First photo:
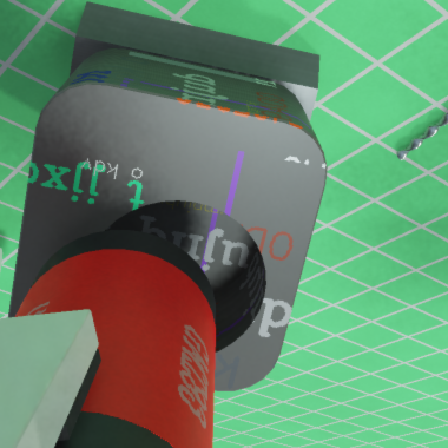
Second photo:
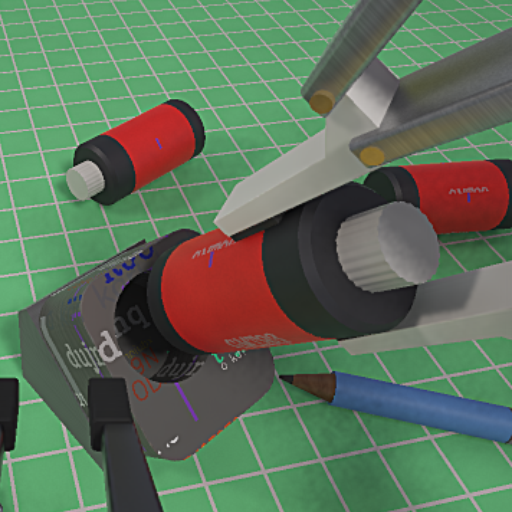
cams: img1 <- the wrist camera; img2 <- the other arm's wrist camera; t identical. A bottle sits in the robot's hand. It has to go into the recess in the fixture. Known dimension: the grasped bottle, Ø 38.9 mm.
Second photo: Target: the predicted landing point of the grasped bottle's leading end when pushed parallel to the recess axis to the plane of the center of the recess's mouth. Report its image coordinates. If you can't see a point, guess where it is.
(180, 301)
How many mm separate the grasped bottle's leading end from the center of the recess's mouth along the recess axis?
7.8 mm
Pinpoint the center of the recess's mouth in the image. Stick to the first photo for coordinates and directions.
(176, 284)
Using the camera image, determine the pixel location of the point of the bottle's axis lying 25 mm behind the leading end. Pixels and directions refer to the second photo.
(237, 287)
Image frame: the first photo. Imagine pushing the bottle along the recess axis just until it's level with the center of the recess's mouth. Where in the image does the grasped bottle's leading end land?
(128, 291)
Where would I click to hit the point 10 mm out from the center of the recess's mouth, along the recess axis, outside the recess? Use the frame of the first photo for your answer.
(174, 306)
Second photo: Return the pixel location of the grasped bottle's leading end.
(192, 299)
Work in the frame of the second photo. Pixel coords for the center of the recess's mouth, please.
(165, 324)
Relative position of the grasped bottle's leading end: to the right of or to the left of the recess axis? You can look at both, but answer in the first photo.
Left
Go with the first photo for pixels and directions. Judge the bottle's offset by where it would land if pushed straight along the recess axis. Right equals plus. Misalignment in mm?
-10.3 mm
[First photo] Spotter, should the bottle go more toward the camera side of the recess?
Yes
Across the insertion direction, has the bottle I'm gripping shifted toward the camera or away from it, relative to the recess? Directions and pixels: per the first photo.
It has shifted away from the camera.
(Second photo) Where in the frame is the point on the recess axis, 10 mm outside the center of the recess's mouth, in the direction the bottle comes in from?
(180, 321)
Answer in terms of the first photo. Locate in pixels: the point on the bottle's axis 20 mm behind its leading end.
(111, 362)
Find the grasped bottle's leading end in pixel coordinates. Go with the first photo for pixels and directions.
(124, 309)
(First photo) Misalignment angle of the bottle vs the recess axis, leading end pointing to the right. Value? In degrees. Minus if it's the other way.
1
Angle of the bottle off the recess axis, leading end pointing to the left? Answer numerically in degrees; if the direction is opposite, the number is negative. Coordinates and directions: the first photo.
-1
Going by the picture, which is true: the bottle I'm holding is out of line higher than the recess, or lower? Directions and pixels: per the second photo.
higher
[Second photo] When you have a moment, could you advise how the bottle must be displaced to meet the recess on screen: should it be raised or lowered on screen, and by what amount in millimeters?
Lowered, 6.8 mm
